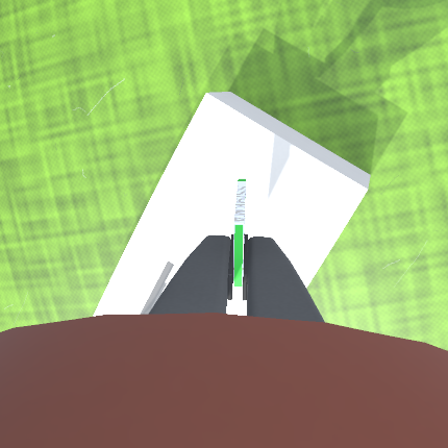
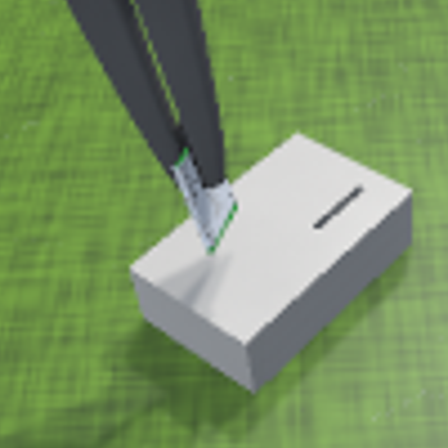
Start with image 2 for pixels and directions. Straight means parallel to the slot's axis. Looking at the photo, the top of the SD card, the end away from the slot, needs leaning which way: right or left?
right
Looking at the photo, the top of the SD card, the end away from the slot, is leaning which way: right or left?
left
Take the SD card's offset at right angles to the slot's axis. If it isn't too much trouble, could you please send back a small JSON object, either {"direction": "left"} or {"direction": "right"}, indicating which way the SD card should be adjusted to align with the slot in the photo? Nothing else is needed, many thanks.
{"direction": "right"}
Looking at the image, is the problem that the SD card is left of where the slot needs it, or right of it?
It's left of it.
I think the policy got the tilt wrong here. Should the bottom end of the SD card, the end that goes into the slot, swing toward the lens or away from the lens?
away
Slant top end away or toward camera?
toward
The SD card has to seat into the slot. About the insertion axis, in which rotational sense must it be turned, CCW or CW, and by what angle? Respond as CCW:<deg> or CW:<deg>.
CW:27
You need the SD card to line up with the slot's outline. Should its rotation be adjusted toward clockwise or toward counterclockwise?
It should be adjusted toward clockwise.
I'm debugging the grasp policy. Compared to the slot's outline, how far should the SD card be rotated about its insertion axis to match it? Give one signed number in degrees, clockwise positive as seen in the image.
27°
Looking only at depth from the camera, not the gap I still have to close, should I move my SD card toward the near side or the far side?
Toward the far side.
